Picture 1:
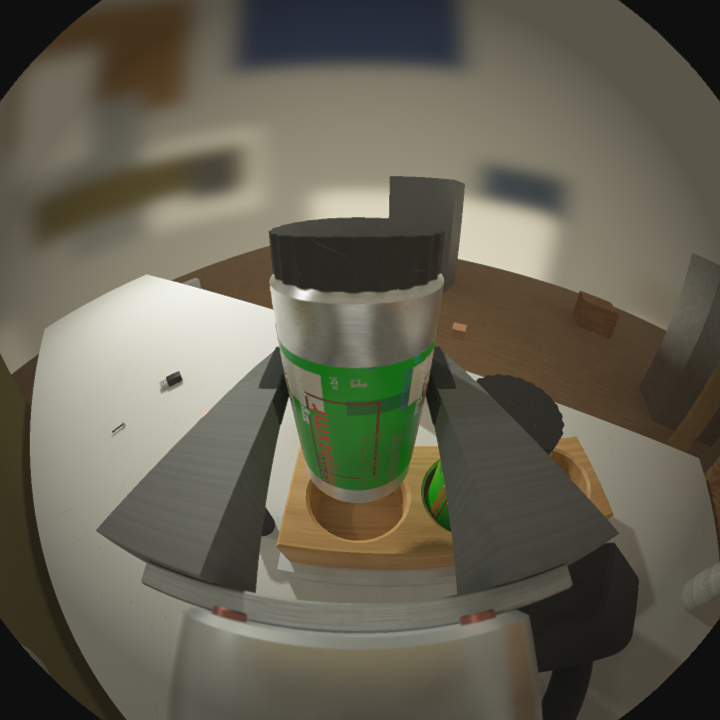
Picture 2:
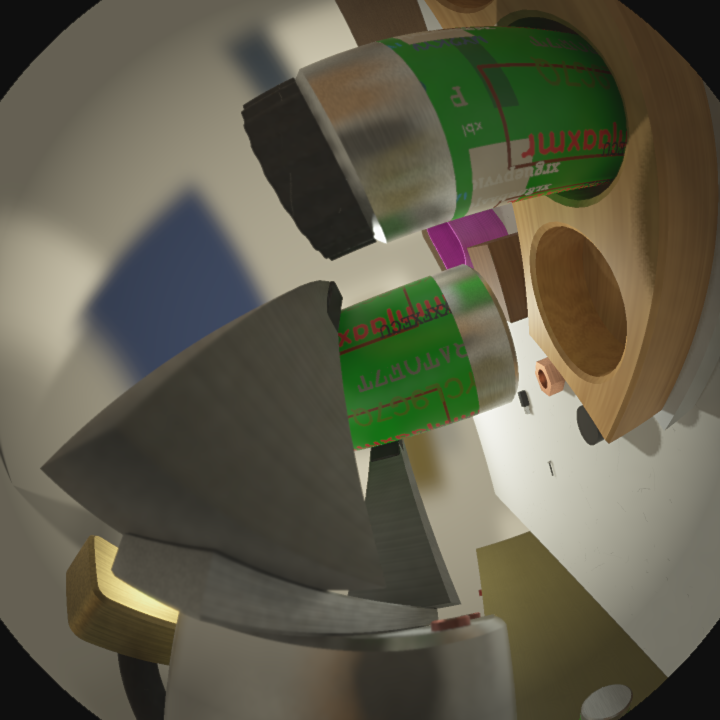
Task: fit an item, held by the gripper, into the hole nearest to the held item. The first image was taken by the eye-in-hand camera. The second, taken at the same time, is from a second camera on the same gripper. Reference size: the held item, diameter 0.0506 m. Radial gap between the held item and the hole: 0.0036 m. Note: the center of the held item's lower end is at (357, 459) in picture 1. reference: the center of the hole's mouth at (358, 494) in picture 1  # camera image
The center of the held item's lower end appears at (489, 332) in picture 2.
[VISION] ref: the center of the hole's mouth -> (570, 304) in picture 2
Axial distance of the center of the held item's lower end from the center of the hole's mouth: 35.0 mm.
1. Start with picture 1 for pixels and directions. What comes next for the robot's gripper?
It's lined up and straight, so guide it straight in.
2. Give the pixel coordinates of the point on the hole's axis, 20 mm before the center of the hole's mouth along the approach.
(358, 477)
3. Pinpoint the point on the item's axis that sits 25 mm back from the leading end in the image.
(357, 425)
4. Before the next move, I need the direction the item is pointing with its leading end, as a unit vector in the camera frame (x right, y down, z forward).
[0.00, 0.82, 0.57]
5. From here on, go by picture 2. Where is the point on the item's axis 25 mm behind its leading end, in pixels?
(424, 355)
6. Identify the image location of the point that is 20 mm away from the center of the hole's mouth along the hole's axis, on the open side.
(528, 320)
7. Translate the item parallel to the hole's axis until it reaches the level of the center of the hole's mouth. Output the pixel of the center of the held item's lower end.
(568, 302)
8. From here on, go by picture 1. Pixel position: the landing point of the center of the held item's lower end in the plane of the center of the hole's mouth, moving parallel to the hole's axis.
(358, 491)
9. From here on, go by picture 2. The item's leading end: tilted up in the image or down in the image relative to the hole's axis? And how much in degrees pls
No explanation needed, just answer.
0°
